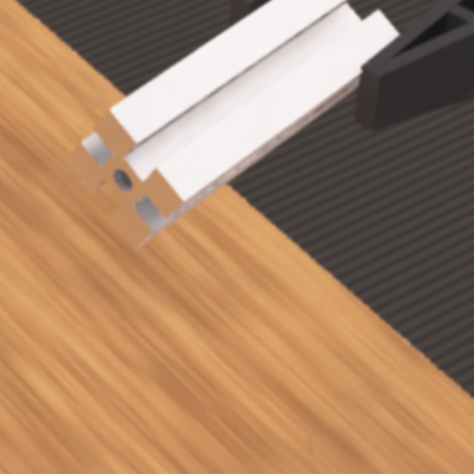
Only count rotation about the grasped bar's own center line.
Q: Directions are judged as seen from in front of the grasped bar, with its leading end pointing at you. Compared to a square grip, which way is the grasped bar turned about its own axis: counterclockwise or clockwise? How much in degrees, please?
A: Clockwise, 30°

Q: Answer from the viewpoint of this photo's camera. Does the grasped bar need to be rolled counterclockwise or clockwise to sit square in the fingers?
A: Counterclockwise

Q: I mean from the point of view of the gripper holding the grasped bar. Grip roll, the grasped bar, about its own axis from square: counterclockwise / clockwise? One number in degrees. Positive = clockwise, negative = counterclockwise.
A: -30
